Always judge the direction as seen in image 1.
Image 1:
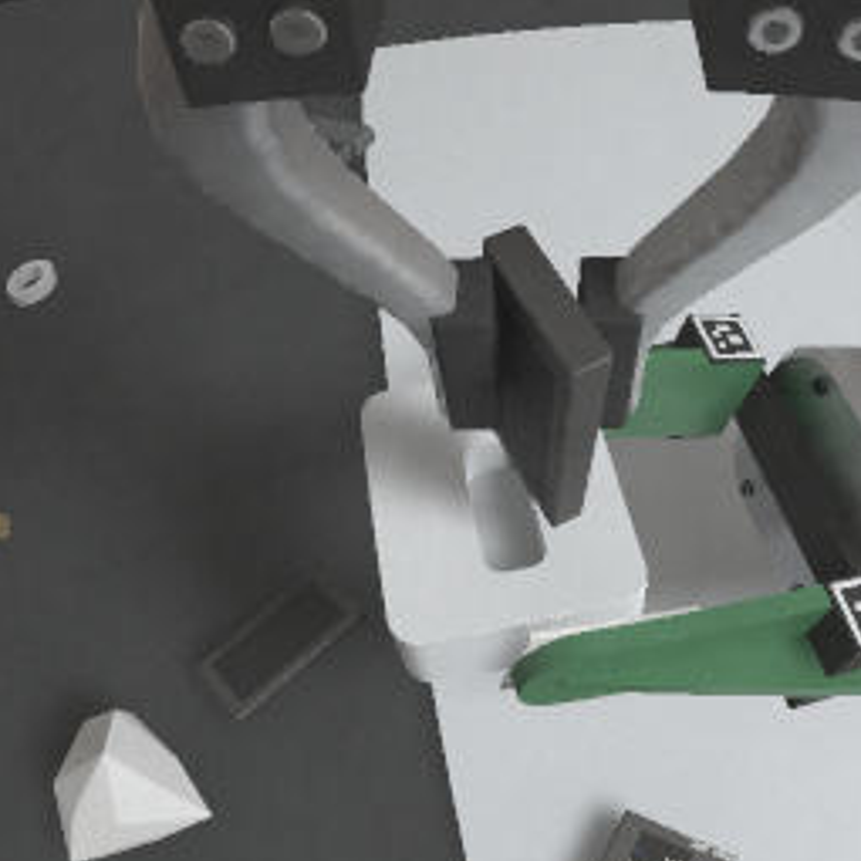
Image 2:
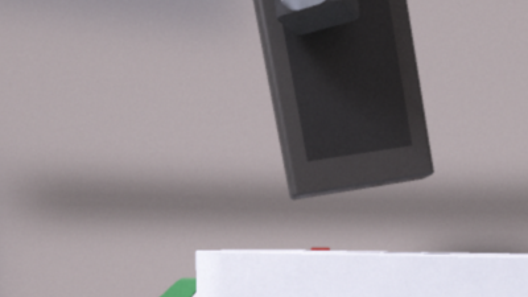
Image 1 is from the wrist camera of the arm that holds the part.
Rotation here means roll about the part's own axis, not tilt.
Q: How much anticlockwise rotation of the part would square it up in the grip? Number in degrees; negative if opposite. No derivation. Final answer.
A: -28
